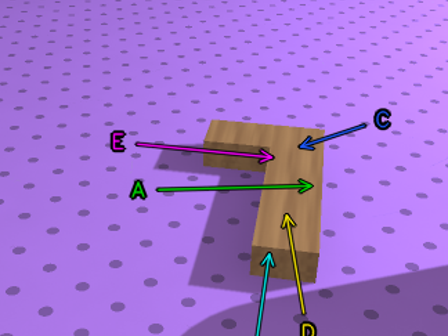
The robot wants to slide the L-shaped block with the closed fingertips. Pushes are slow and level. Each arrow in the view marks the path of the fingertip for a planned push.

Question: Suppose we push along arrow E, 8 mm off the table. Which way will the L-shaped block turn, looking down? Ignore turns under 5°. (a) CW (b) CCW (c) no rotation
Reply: a
